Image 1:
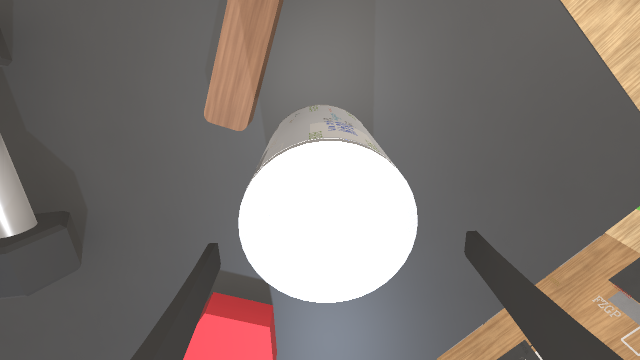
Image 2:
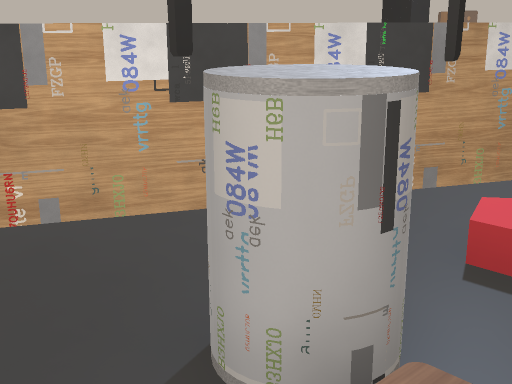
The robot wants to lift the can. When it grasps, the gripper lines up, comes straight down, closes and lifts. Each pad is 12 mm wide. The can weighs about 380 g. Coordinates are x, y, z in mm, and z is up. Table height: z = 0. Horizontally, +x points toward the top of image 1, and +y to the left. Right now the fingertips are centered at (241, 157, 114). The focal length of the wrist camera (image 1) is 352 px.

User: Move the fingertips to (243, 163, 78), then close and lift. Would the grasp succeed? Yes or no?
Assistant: Yes

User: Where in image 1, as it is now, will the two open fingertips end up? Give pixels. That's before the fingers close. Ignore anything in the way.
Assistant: (225, 213) and (425, 204)

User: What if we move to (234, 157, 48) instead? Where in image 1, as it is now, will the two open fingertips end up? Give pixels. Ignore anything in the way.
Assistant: (247, 205) and (417, 197)

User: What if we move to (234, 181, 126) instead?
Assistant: (149, 286) and (414, 273)
